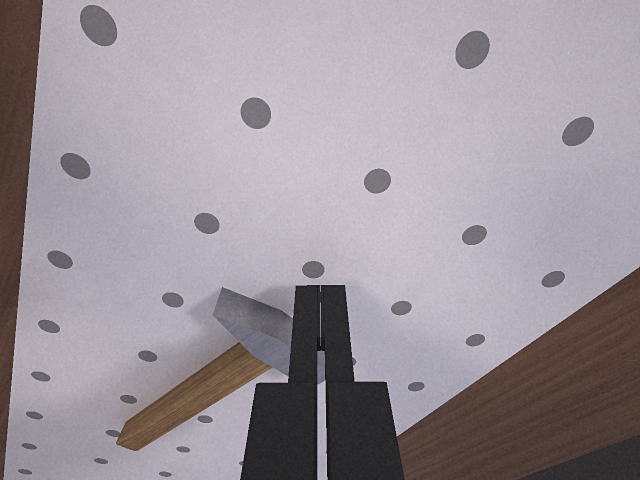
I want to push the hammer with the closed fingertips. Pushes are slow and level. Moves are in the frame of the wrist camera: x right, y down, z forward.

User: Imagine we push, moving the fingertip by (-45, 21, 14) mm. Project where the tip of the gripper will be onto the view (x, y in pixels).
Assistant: (238, 326)

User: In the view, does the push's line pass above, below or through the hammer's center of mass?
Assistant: Above it

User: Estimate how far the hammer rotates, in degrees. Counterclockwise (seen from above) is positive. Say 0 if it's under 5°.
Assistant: 25

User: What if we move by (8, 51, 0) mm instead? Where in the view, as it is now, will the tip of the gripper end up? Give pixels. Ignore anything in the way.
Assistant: (336, 393)
